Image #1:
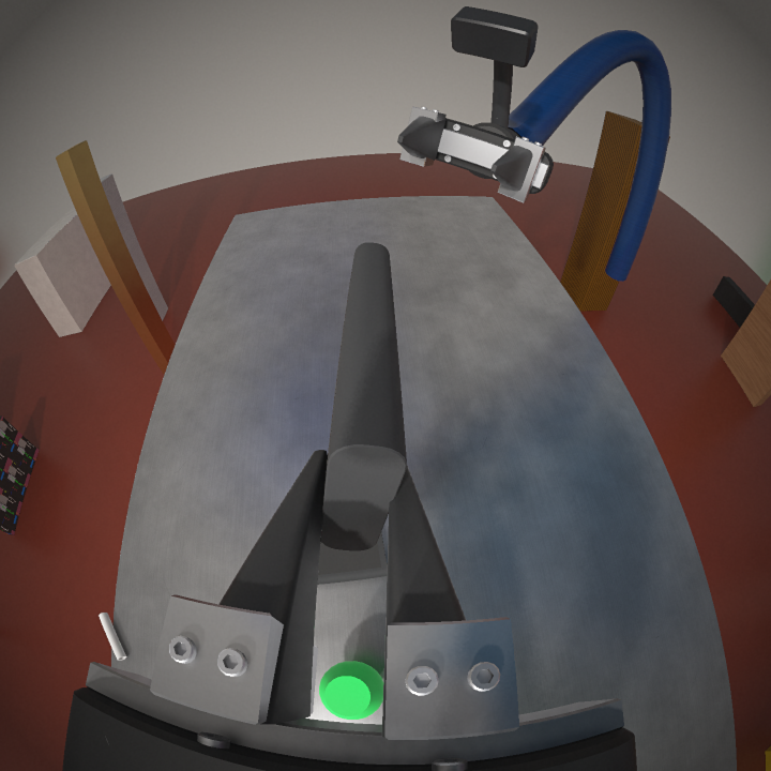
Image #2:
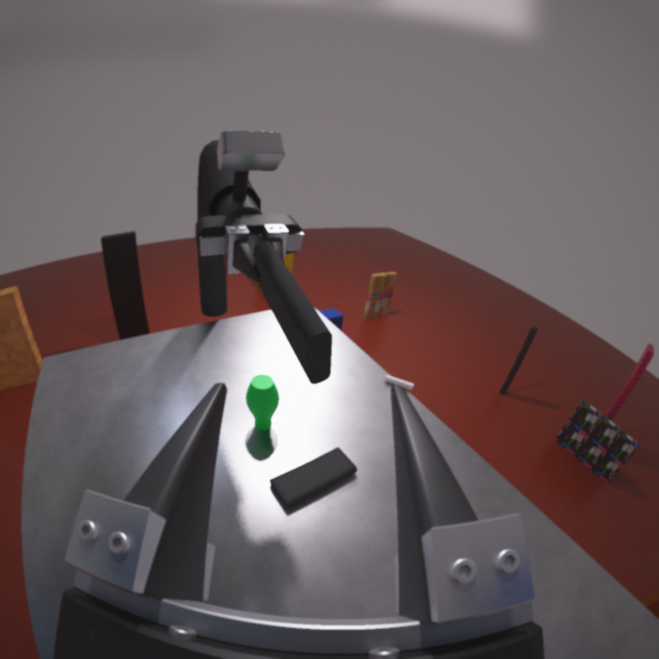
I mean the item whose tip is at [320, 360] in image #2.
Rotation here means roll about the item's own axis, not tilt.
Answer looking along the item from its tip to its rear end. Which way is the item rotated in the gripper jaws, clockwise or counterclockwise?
Counterclockwise
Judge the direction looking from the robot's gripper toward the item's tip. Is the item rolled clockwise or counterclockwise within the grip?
Clockwise
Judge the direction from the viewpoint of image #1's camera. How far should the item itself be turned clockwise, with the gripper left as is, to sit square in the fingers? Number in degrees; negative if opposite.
-11.8
